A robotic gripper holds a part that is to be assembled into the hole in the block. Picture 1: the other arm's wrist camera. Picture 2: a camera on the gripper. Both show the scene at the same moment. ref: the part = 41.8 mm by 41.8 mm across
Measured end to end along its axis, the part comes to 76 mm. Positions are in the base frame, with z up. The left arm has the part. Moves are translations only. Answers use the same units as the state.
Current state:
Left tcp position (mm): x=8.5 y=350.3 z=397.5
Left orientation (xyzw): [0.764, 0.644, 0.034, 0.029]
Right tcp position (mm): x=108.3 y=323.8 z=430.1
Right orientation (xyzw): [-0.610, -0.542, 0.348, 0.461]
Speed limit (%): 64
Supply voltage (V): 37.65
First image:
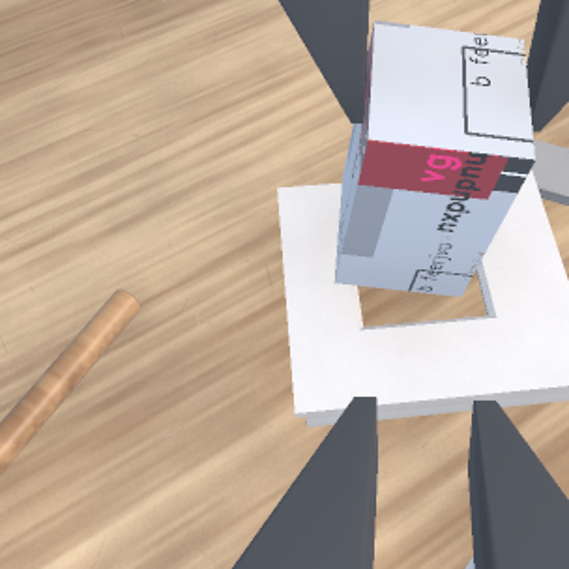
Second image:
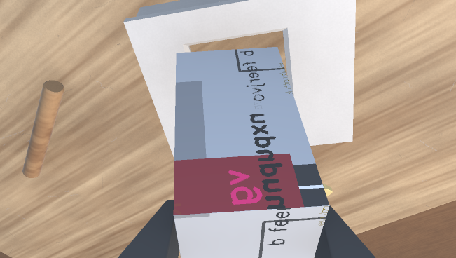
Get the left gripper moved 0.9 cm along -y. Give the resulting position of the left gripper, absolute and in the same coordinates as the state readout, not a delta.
x=8.5 y=341.3 z=397.5
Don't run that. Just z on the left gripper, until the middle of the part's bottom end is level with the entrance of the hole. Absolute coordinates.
x=8.5 y=350.3 z=385.0
